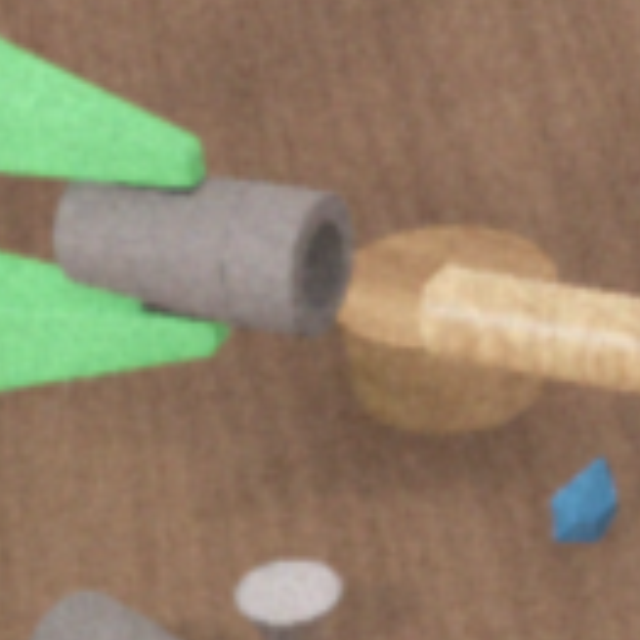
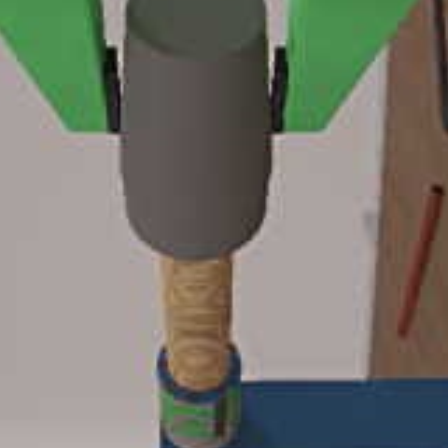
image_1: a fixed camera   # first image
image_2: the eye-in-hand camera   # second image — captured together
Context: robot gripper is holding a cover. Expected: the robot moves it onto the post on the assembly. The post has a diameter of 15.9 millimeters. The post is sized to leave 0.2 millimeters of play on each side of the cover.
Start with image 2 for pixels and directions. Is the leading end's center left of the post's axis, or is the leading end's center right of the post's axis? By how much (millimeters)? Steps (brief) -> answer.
Leading end at (196, 202), post at (195, 242)
Gap along the axis ≈ 26.0 mm
Pushed straight on, it lands at (197, 276)
Its miss has a component of 1.0 px right
Scale that way ≈ 4.88 px/mm
Offset = 1.0 / 4.88 = 0.2 mm
Answer: right, 0.2 mm

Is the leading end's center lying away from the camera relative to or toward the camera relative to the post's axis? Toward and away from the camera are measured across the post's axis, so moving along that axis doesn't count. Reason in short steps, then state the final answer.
Image 2: leading end at (196, 202), post at (195, 242)
Image 1: leading end at (322, 266), post at (435, 310)
Let g be the gap along the axis, d the offset away from image 2's camera, and s the offset to the right in image 2
s ≈ 0.2 mm
In image 2 it looks 7.4 mm out along the axis: 0.55 g + 0.84 d = 7.4
In image 1 it looks 21.1 mm out along the axis: 0.92 g + 0.33 d - 0.22 s = 21.1
Solving: g = 25.9 mm, d = -8.2 mm
Answer: toward

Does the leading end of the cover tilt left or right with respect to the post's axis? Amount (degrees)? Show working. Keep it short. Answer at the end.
Leading end at (196, 202)
30 mm back along its center line: (196, 94)
If it were straight, that would be at (193, 94)
The difference has a component of 2.6 px right
At about 6.27 px/mm, that's 2.6 / 6.27 = 0.4 mm
Its tail end leans asin(0.4 / 30) = 1° that way, so its leading end points left
Answer: left, 1 degree

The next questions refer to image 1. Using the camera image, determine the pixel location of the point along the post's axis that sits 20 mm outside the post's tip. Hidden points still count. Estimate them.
(332, 292)

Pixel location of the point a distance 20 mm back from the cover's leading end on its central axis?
(224, 250)

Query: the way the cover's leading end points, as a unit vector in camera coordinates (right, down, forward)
[0.91, 0.20, -0.36]

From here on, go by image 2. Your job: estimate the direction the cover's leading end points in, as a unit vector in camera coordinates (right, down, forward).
[0.00, 0.49, 0.87]

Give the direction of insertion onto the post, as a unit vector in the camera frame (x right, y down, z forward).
[0.01, 0.49, 0.87]

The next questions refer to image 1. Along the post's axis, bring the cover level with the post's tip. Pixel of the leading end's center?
(454, 288)

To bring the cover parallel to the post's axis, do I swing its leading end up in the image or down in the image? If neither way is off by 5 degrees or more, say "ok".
ok
